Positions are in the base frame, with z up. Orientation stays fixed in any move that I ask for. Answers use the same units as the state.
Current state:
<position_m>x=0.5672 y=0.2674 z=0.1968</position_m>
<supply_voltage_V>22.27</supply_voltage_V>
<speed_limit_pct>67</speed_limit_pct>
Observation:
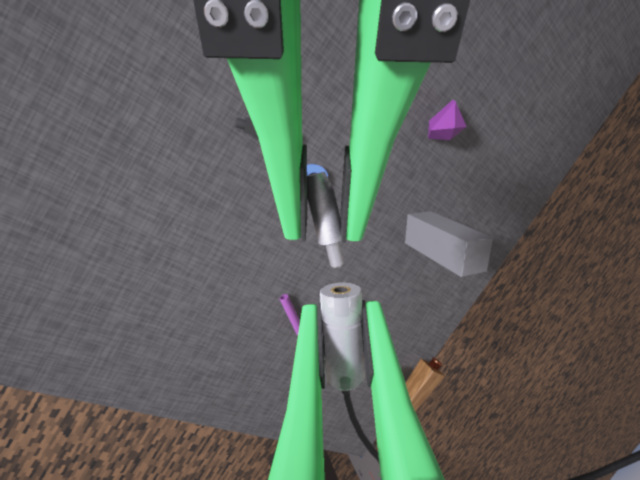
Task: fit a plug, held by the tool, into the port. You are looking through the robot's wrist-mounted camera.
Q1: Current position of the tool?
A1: x=0.5672 y=0.2674 z=0.1968
